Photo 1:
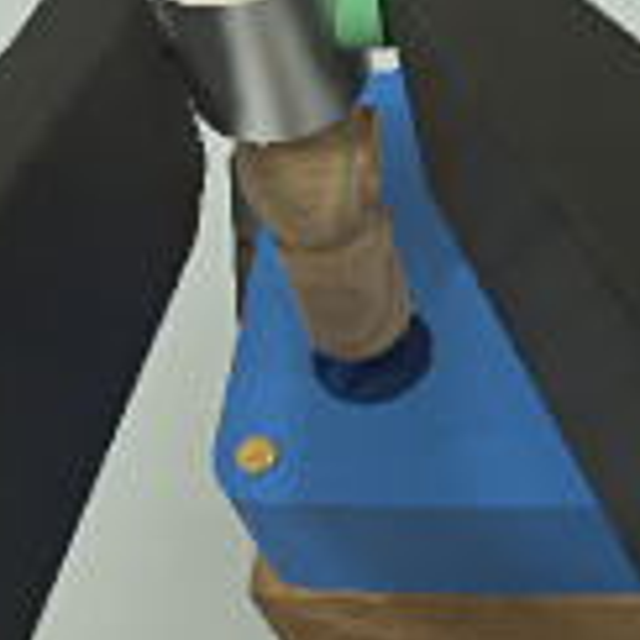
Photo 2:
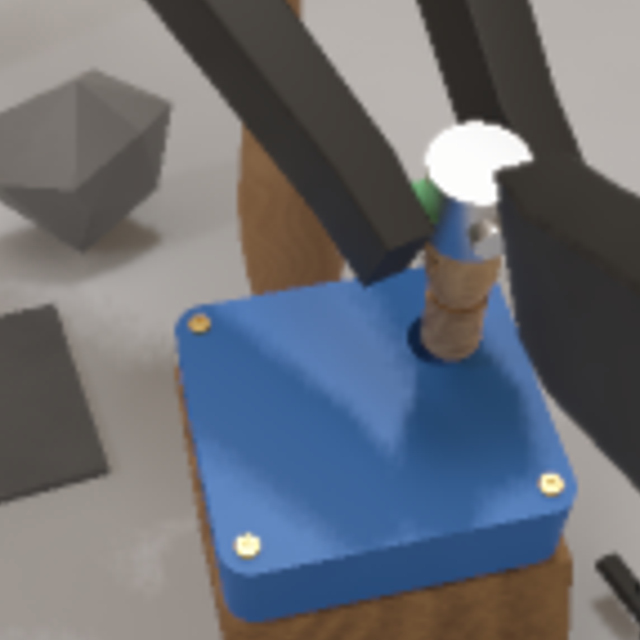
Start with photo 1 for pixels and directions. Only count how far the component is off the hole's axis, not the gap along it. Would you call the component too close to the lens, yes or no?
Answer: No
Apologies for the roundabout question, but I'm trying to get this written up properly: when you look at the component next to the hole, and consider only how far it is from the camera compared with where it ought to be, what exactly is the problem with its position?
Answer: It's too far from the camera
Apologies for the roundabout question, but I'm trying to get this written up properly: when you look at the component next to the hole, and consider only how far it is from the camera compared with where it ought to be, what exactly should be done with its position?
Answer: Move it closer to the camera
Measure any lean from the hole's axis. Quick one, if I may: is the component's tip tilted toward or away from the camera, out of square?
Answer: Toward
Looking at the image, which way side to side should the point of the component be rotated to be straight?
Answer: Right
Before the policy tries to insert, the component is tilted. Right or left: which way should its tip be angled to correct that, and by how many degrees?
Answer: Right, 2 degrees
